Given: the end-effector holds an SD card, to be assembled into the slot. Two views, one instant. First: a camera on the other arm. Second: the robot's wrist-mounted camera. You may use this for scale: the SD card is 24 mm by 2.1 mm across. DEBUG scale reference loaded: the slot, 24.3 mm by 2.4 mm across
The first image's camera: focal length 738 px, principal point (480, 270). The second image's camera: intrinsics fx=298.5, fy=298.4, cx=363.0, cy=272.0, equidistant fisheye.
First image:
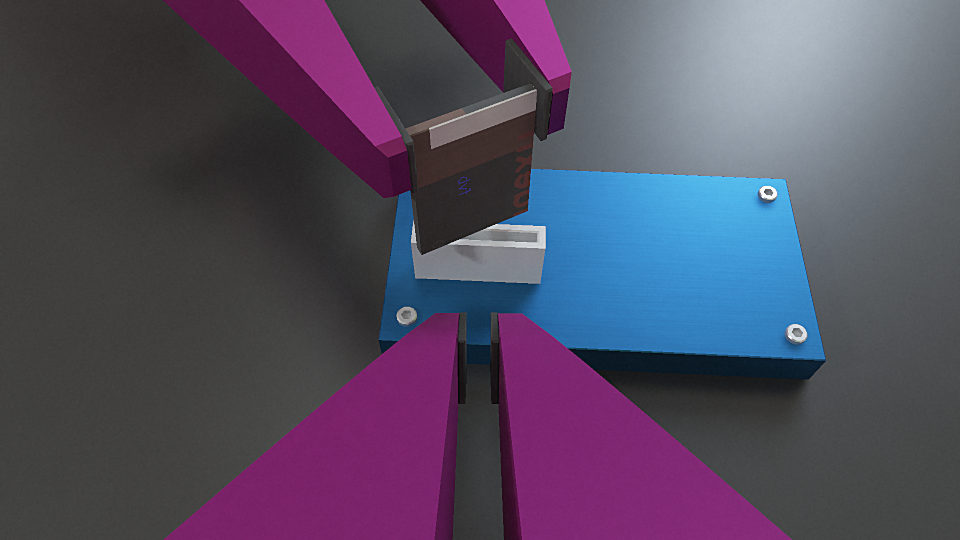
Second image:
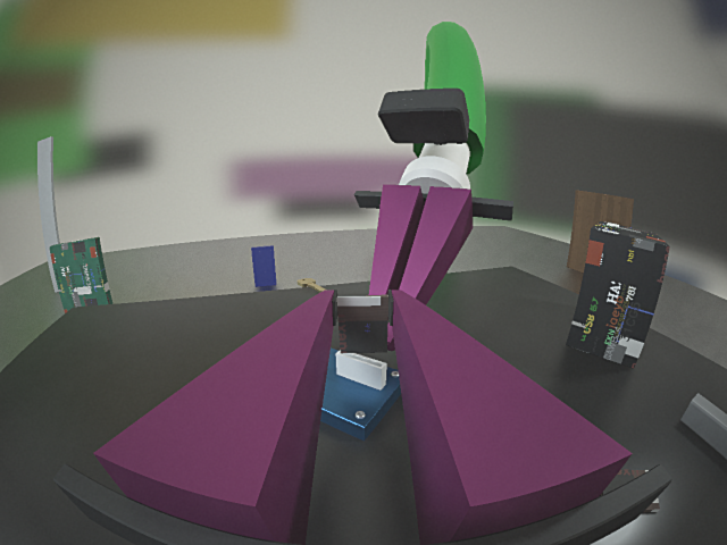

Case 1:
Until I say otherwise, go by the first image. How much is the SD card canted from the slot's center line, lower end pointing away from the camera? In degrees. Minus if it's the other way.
-3.3
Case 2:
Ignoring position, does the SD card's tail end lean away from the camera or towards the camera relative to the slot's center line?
away
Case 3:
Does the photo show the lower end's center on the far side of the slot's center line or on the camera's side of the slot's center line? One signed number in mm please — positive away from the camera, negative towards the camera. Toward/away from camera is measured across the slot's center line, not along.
-1.4
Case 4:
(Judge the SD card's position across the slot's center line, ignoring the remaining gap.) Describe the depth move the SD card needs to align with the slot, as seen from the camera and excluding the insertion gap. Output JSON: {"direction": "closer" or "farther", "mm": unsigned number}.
{"direction": "farther", "mm": 1.4}
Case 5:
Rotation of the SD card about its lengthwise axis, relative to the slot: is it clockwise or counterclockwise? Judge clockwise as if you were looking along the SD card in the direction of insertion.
counterclockwise
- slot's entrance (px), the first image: (478, 234)
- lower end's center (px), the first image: (473, 229)
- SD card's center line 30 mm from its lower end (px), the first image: (471, 117)
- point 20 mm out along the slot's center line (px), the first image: (479, 171)
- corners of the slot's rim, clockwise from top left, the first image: (420, 227), (537, 232), (537, 241), (419, 236)
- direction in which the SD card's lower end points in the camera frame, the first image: [0.00, 0.58, 0.81]
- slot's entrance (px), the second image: (360, 358)
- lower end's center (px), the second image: (363, 352)
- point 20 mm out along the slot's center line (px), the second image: (360, 324)
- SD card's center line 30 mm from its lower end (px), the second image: (362, 299)
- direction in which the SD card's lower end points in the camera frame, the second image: [0.02, 0.94, 0.35]
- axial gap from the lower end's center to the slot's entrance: 3.6 mm
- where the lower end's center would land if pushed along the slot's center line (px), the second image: (363, 357)
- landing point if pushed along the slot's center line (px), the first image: (473, 239)
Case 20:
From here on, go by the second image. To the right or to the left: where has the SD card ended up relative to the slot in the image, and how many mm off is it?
To the right, 1.6 mm
